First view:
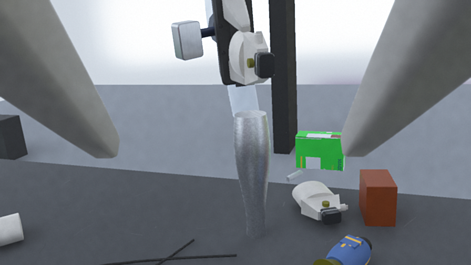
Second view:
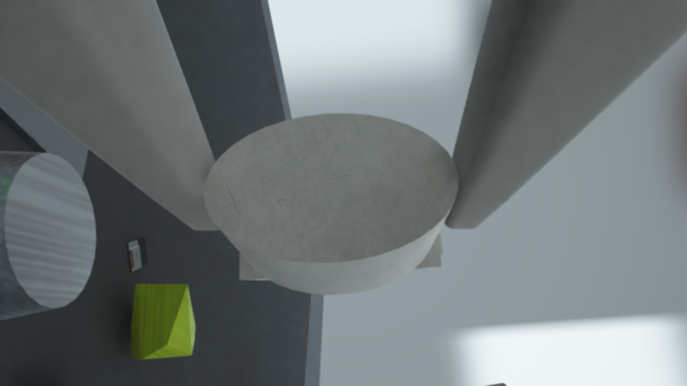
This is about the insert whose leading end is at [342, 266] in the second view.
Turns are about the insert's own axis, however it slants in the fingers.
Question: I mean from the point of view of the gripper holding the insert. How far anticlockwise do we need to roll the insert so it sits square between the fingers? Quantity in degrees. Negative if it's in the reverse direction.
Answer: -3
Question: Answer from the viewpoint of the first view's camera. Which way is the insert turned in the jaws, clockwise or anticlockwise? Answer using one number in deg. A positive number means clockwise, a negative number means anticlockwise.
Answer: 3
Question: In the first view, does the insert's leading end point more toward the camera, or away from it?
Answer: Toward
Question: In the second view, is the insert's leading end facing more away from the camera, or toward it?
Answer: Away
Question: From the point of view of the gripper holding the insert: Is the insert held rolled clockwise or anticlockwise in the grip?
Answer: Anticlockwise
